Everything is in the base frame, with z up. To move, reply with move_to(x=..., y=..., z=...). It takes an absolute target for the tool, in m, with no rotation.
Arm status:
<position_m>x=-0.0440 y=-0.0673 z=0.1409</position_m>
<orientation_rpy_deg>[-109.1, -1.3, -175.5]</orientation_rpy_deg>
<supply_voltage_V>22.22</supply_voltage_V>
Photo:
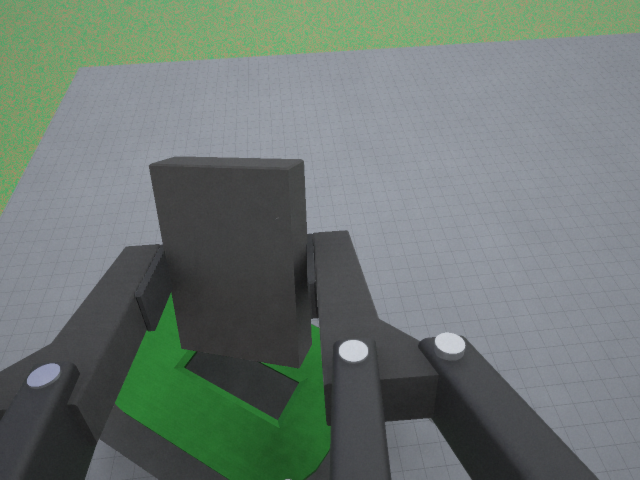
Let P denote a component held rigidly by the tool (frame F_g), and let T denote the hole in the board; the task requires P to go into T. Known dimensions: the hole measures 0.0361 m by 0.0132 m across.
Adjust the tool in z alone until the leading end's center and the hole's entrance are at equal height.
move_to(x=-0.0440, y=-0.0673, z=0.1138)
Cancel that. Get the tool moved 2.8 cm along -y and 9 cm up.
move_to(x=-0.0440, y=-0.0953, z=0.2309)
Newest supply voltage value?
22.22 V
